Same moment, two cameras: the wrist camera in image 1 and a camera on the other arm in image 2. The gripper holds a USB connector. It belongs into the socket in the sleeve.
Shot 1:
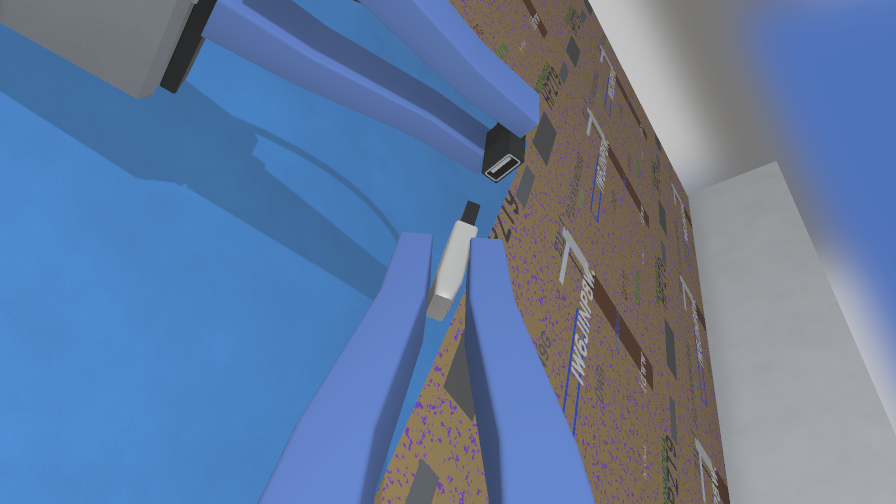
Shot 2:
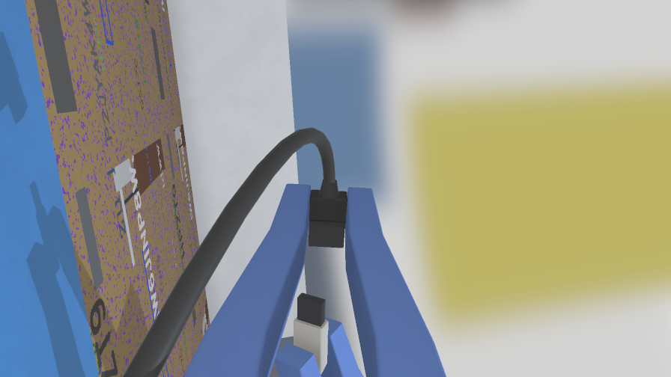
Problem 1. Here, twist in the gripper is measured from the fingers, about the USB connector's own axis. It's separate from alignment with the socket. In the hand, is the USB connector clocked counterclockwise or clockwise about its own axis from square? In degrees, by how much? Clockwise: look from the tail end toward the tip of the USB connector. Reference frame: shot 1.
14° clockwise
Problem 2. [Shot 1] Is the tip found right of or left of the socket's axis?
left
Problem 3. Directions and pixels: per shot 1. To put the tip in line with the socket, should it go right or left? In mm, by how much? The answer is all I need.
9.6 mm right
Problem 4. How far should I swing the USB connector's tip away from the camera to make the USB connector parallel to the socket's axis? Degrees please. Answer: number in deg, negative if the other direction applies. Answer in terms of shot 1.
-7
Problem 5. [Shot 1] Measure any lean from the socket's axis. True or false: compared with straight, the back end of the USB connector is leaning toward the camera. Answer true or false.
true
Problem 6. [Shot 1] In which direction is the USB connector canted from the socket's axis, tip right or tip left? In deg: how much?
6° right
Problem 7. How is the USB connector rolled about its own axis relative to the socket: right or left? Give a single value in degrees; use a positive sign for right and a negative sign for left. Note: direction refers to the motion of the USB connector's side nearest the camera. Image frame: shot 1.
-23
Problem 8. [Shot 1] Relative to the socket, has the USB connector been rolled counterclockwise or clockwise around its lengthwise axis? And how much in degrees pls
23° counterclockwise
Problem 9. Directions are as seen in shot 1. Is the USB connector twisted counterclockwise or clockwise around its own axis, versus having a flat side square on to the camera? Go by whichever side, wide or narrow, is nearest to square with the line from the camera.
clockwise
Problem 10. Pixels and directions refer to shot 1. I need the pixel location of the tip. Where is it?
[468, 214]
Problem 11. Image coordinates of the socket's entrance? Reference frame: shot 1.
[502, 167]
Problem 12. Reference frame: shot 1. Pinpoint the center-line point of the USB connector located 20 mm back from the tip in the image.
[455, 255]
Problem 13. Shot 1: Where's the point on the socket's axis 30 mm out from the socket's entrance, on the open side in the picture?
[496, 229]
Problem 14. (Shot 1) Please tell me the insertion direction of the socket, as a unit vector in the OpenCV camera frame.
[0.13, -0.77, 0.62]
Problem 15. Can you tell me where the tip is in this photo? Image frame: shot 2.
[311, 298]
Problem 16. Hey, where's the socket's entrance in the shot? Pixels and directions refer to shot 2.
[326, 241]
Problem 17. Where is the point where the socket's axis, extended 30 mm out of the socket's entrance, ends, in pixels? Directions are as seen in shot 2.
[323, 293]
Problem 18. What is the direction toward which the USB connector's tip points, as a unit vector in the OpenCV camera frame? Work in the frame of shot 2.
[0.03, -0.94, -0.35]
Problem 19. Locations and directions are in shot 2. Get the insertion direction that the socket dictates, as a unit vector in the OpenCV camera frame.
[0.06, -0.87, -0.49]
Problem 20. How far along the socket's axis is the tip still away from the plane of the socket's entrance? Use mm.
25.5 mm
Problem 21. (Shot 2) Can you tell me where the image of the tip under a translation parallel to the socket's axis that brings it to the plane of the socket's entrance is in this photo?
[313, 252]
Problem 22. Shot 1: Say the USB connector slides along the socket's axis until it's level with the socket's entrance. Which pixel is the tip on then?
[476, 163]
